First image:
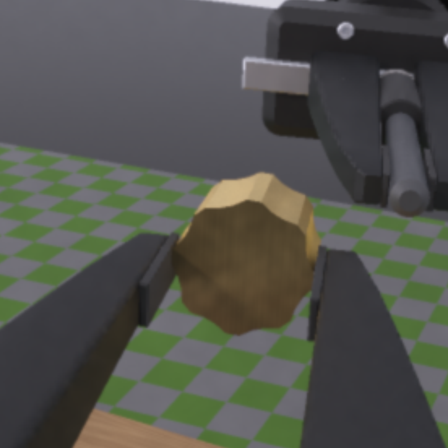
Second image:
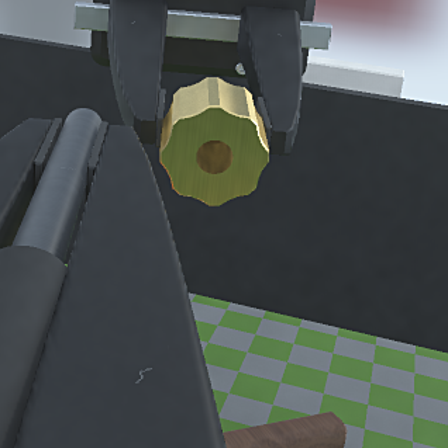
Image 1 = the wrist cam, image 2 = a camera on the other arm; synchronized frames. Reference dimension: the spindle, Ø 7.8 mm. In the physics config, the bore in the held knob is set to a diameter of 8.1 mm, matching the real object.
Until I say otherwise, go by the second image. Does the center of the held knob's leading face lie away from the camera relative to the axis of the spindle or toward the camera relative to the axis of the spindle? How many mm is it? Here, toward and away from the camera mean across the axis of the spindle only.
Away, 7 mm
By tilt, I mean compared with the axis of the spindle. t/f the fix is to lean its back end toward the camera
false
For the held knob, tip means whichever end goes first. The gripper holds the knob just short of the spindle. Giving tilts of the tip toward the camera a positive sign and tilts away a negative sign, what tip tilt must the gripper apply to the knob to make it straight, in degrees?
+2°
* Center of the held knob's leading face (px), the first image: x=257, y=235
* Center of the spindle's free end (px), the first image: x=409, y=200
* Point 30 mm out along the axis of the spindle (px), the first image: x=416, y=253
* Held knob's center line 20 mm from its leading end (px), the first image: x=243, y=268
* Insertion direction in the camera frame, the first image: [0.00, -0.35, 0.94]
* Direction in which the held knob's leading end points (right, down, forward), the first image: [0.00, -0.31, 0.95]
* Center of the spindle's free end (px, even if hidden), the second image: x=84, y=123
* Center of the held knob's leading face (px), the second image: x=214, y=157
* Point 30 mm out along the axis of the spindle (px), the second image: x=99, y=83
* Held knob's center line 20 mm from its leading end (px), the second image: x=212, y=124
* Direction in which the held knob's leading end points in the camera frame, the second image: [-0.01, 0.35, -0.94]
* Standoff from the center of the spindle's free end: 6 mm
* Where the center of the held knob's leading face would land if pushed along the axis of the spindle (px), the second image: x=215, y=167
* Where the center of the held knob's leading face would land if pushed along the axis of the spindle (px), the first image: x=260, y=225
